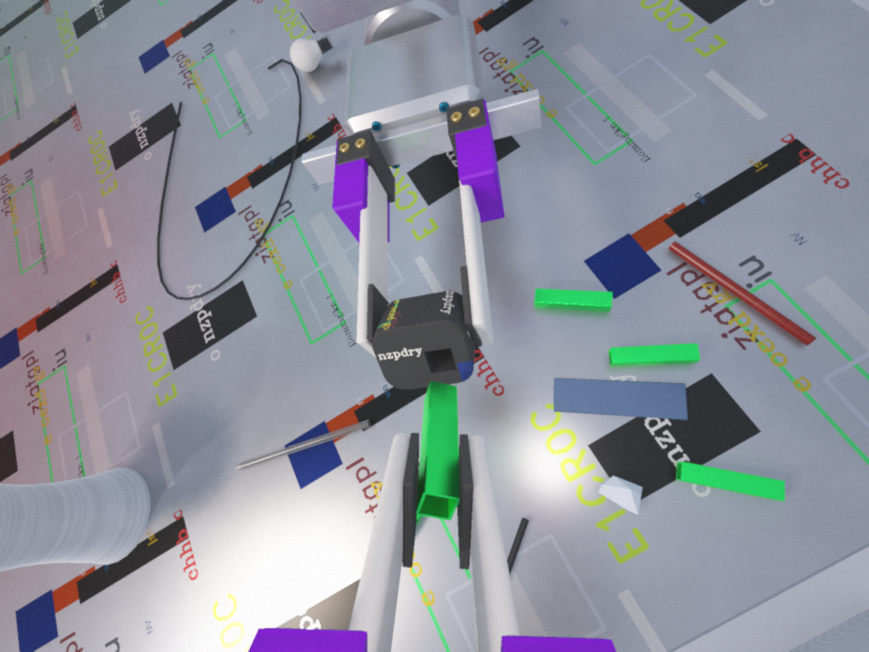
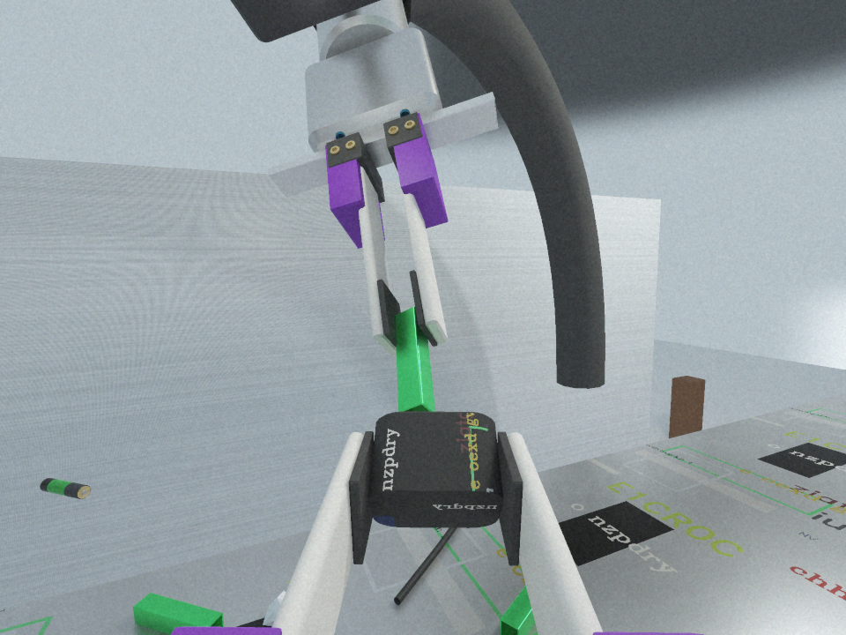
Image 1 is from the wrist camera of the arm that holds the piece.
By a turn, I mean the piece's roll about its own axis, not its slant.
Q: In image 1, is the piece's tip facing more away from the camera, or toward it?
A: away
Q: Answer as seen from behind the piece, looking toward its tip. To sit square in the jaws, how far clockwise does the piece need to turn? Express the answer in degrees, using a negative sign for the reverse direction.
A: -13
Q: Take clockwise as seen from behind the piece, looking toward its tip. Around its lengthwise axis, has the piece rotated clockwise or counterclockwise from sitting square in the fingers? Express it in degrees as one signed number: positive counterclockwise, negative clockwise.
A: -13
